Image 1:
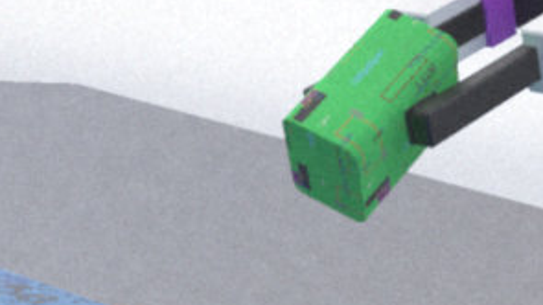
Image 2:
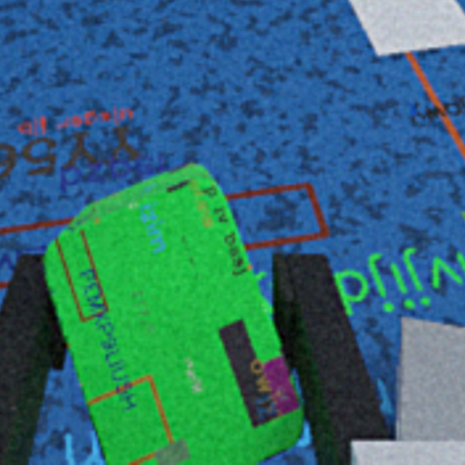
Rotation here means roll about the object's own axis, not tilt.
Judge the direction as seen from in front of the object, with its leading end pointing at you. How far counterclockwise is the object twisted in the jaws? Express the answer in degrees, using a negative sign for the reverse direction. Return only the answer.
-21.3
